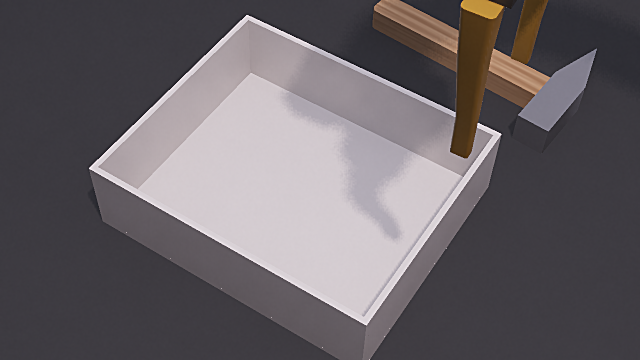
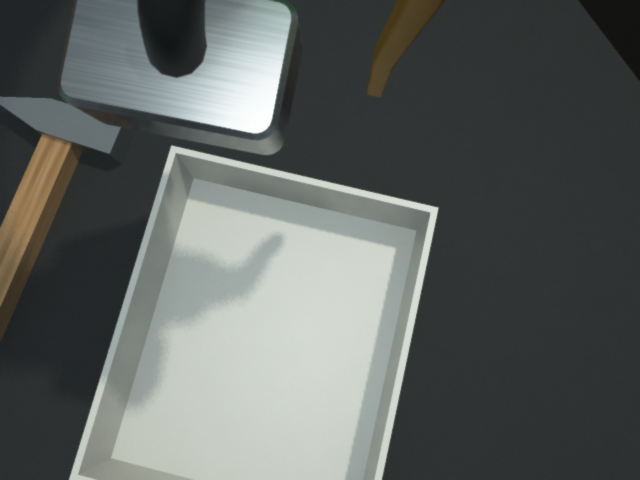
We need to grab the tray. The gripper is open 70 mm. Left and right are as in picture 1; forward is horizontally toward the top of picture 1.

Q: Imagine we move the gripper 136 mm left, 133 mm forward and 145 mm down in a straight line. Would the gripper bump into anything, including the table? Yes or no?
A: Yes
